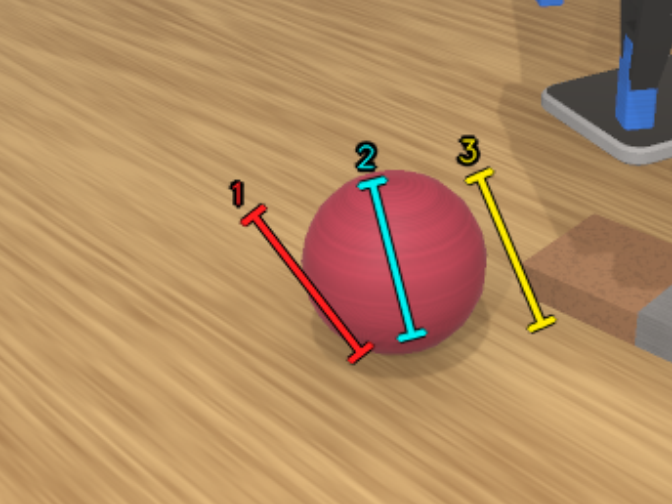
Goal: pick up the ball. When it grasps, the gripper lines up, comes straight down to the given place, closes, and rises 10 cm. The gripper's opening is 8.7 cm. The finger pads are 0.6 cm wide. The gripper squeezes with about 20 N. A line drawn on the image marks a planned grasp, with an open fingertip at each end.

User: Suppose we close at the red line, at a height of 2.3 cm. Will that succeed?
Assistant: No.
